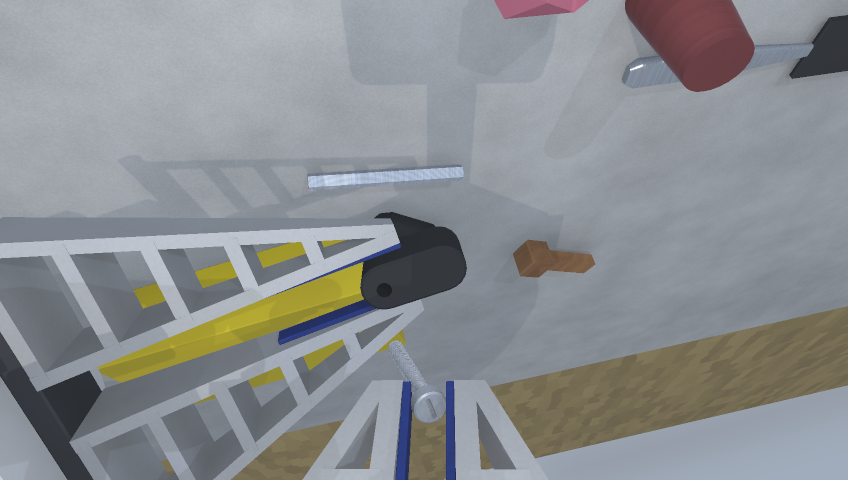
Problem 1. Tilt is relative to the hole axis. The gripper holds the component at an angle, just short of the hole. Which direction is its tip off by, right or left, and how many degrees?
Left, 14 degrees

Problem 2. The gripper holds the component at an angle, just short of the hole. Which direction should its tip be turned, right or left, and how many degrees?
Right, 14 degrees

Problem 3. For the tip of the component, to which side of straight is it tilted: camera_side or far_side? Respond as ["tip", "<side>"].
["tip", "far_side"]

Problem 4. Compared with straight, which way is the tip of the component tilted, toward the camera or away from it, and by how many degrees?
Away from the camera, 3°

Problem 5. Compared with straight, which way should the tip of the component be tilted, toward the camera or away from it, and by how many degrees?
Toward the camera, 3°

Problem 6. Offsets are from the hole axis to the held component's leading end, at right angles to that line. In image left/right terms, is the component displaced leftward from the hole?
No

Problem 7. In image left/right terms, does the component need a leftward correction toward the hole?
Yes

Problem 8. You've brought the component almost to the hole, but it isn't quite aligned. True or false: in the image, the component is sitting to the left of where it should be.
False
